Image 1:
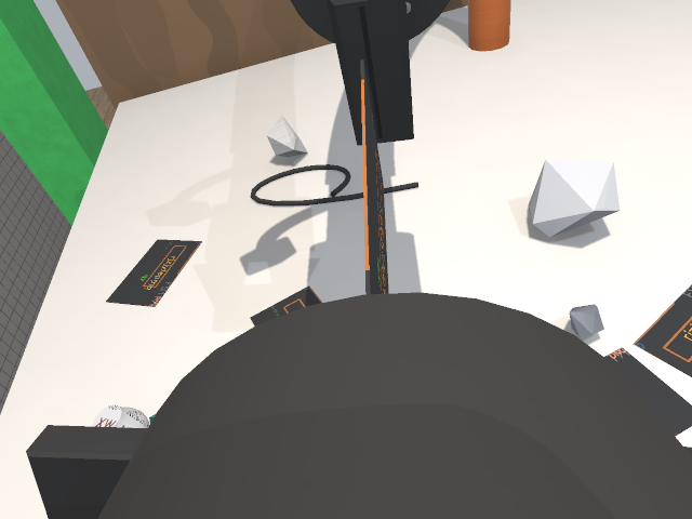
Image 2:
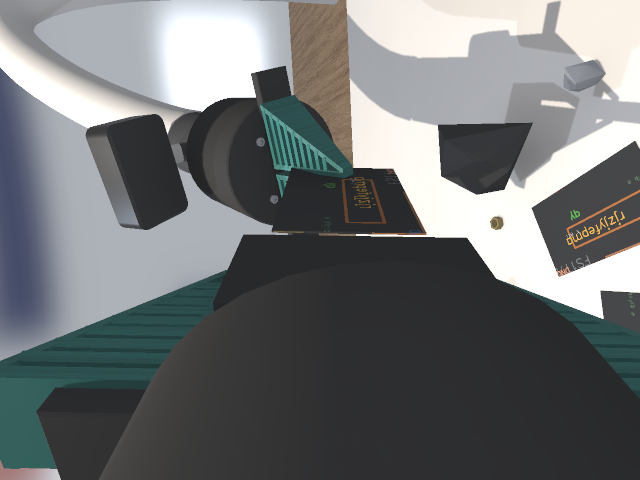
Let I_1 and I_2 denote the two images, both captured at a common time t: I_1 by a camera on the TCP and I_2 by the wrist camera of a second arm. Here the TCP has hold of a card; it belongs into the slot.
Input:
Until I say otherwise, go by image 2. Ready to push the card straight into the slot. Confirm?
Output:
Yes. It's lined up and straight, so slide it straight in.

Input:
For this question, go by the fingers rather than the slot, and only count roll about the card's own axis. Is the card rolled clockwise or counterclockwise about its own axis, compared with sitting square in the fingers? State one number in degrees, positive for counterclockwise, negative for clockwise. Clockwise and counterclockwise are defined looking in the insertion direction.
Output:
10

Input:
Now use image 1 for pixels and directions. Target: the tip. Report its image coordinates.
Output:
(373, 131)

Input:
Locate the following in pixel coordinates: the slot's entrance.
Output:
(372, 82)

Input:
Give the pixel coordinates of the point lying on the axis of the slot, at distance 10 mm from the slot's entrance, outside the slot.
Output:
(373, 102)

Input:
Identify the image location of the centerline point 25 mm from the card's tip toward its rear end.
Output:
(376, 193)

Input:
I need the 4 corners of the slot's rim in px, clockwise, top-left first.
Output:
(359, 9), (364, 8), (382, 136), (378, 137)

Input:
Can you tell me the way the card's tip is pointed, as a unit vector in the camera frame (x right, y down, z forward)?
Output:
[0.00, -0.87, 0.49]

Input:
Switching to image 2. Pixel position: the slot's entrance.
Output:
(351, 263)

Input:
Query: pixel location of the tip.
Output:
(348, 232)

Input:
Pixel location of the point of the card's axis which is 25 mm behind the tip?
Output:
(346, 208)

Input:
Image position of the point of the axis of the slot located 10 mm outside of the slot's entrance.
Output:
(349, 249)

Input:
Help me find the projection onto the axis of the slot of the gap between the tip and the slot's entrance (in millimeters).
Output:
22.6

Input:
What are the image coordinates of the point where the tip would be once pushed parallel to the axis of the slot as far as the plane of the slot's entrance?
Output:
(351, 263)

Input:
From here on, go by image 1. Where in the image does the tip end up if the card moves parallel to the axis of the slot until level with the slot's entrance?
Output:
(372, 82)
